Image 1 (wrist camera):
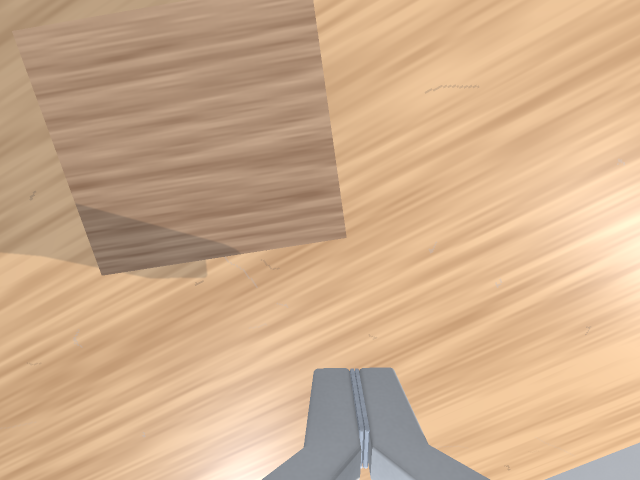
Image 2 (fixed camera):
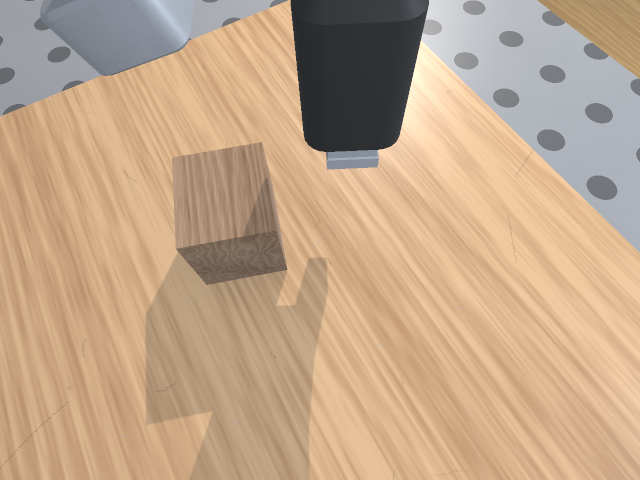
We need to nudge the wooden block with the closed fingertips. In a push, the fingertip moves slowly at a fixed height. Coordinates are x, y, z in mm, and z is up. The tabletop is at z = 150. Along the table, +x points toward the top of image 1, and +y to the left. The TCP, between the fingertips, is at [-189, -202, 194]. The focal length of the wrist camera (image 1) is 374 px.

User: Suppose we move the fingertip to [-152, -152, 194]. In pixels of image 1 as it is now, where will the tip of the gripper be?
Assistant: [126, 242]

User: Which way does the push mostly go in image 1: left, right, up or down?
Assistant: left

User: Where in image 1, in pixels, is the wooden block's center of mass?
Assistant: [224, 137]

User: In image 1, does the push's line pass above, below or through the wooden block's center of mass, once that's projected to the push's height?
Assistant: Below it

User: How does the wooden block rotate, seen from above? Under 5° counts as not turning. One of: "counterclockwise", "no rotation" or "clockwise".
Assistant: clockwise

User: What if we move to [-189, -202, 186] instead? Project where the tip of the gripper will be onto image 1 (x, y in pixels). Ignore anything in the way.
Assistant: [350, 365]

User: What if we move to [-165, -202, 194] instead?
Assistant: [356, 294]
